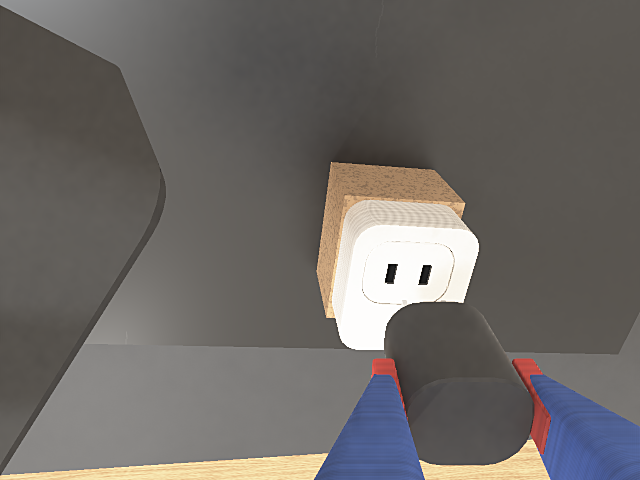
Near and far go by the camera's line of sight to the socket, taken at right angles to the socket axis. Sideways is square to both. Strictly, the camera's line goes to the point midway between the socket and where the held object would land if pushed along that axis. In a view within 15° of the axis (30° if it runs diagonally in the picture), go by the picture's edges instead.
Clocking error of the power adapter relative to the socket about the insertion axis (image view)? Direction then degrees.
CCW 6 deg

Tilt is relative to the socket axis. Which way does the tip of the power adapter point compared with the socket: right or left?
Right

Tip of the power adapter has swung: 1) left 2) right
2

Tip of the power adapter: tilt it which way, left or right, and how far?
3° to the left

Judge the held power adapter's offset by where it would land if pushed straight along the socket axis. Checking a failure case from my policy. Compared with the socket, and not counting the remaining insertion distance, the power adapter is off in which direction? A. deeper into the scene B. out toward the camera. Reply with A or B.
A

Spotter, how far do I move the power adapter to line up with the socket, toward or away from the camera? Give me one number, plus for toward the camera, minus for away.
+2.7 mm

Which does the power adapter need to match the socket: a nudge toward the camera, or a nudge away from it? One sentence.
It needs a nudge toward the camera.

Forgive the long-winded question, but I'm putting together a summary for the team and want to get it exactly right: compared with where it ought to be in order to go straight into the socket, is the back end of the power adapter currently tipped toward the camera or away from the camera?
Toward

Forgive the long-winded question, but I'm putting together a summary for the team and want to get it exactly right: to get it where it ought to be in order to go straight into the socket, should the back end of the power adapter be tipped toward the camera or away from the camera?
Away

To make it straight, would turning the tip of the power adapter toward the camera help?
Yes
